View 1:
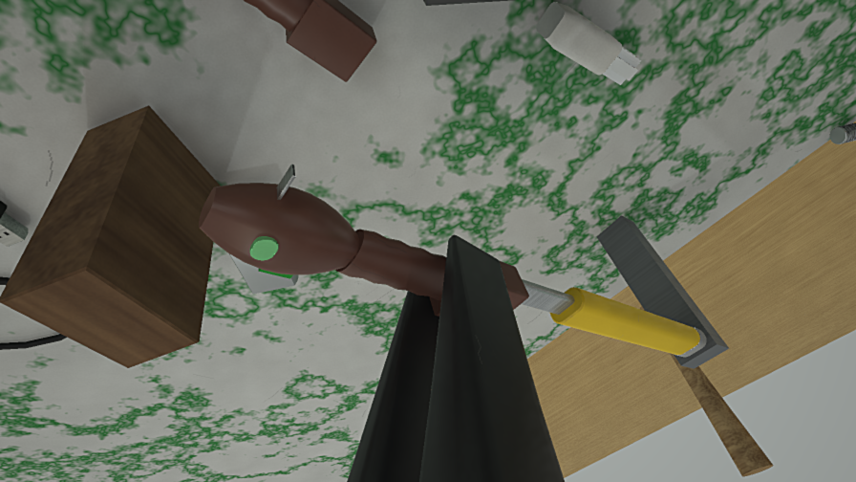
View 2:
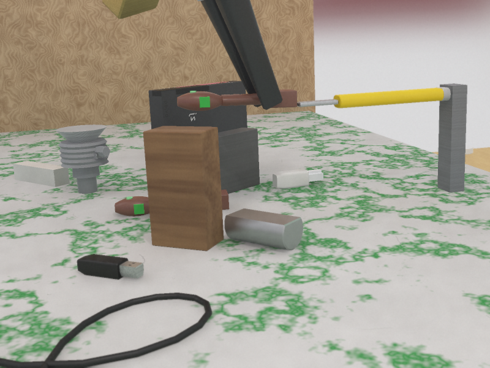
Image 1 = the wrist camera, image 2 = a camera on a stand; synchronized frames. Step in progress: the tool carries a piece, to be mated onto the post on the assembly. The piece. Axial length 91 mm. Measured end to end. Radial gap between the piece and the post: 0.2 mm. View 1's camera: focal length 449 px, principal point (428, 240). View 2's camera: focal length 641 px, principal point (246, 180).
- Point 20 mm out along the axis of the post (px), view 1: (458, 273)
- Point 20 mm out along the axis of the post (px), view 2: (273, 106)
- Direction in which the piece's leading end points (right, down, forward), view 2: [0.98, -0.06, 0.19]
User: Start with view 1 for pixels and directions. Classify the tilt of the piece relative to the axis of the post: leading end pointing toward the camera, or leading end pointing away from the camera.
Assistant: Away
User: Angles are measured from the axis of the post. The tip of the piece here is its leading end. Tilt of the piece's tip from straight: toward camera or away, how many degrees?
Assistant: Away, 3°
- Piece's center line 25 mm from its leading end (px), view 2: (262, 99)
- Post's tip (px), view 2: (297, 104)
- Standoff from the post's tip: 0.3 cm
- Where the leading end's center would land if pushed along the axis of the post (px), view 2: (297, 97)
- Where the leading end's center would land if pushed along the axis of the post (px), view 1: (509, 299)
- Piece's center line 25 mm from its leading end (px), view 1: (445, 280)
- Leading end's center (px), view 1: (502, 297)
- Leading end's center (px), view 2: (293, 98)
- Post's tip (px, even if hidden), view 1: (504, 286)
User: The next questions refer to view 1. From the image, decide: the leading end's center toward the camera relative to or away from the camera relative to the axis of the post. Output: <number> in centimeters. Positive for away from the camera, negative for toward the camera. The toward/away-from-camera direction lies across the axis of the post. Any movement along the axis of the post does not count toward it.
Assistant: -0.4
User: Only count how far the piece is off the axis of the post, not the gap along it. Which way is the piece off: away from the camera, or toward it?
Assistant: toward
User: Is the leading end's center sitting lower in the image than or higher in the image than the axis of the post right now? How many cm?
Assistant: 0.4 cm lower
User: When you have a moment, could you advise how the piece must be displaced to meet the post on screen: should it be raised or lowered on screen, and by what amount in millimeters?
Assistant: Raised, 4 mm
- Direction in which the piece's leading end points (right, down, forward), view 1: [0.76, 0.28, 0.59]
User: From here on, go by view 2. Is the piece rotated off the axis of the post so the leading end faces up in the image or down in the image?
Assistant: Down
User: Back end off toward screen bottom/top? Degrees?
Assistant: Toward screen top, 2°
